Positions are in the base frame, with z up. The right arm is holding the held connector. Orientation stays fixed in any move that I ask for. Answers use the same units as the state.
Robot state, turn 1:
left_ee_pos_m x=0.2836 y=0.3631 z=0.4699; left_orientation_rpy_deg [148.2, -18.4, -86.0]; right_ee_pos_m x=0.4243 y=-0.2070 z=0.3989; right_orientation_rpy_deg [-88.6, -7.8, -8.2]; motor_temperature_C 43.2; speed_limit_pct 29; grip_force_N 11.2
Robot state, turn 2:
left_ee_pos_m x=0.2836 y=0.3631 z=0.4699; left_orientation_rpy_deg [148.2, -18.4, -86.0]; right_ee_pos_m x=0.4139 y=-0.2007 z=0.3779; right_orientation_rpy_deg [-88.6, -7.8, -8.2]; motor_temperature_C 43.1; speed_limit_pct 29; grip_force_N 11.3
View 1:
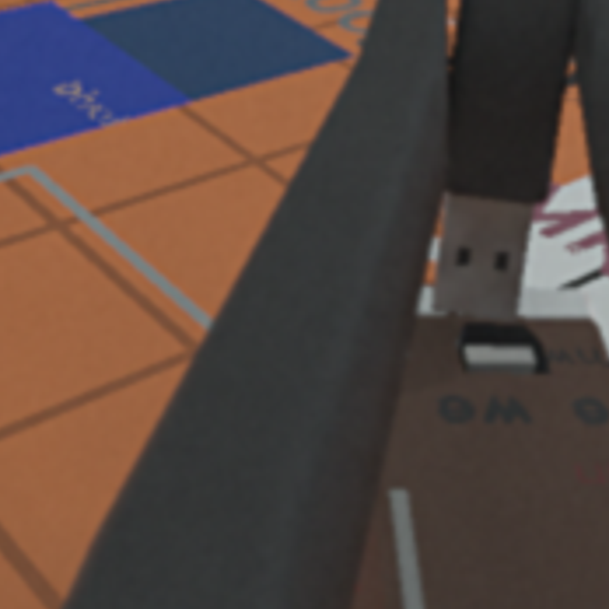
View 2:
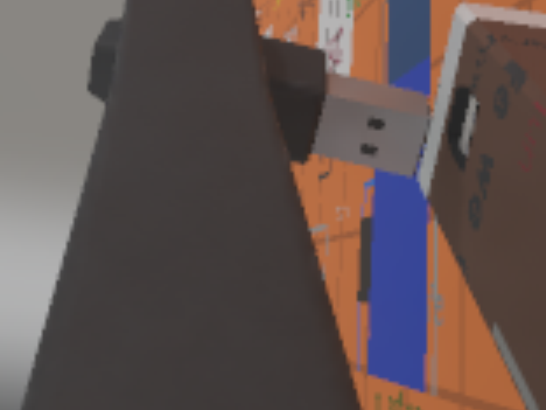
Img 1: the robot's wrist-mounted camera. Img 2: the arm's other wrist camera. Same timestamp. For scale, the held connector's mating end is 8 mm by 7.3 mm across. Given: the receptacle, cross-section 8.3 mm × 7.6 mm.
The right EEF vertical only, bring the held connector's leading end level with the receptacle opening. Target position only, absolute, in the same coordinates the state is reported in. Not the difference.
x=0.4139 y=-0.2007 z=0.3746

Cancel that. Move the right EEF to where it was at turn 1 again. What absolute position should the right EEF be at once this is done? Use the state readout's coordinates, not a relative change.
x=0.4243 y=-0.2070 z=0.3989

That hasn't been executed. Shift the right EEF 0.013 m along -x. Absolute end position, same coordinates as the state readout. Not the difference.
x=0.4009 y=-0.2007 z=0.3779
